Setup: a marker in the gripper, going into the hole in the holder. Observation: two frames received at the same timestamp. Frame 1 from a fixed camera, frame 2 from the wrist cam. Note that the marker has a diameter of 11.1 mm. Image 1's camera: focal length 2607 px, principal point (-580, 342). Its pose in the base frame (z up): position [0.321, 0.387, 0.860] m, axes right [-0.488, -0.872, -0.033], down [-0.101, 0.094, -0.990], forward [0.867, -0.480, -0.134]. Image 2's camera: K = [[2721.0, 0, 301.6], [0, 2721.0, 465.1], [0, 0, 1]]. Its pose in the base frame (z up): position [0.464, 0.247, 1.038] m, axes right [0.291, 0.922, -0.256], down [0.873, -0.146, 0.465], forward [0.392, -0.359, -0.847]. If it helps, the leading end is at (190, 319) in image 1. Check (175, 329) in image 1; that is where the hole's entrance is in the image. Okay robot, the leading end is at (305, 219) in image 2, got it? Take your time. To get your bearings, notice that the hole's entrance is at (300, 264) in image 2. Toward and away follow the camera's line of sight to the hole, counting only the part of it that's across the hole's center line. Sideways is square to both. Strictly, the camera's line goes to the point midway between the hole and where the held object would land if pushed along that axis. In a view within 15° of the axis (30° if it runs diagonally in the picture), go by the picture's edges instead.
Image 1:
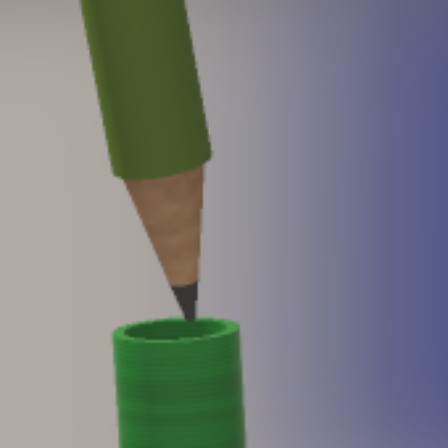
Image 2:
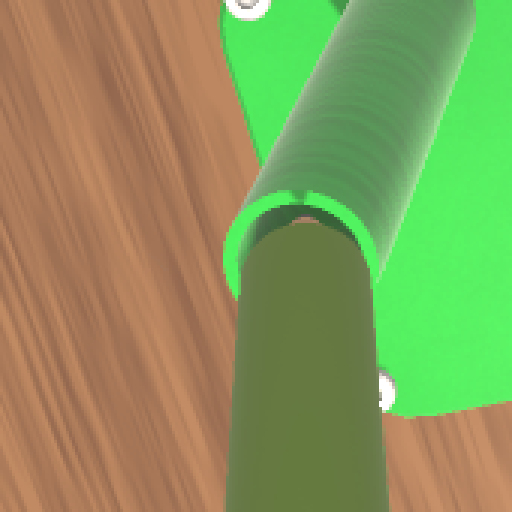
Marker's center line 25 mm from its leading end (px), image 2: (305, 308)
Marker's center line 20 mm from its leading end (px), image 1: (160, 157)
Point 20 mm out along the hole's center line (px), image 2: (260, 354)

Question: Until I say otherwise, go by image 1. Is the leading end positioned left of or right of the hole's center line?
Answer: Right
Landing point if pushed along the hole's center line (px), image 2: (309, 210)

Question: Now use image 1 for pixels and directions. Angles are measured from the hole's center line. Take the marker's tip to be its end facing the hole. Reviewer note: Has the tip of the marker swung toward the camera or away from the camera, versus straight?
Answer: The tip has swung 9° away from the camera.

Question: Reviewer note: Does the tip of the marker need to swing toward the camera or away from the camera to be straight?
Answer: The tip needs to swing 9° toward the camera.

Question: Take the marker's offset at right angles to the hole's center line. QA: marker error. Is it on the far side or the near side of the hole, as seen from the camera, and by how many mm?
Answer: Near side, 5.2 mm

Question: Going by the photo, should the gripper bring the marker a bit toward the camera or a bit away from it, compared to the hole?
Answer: A bit away from the camera, 5.2 mm.
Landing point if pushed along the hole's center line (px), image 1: (191, 337)
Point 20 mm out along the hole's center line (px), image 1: (165, 162)

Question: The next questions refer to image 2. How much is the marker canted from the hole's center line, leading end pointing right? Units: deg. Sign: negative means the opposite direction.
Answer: -7

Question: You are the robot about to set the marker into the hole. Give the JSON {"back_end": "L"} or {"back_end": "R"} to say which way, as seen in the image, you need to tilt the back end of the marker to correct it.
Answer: {"back_end": "L"}
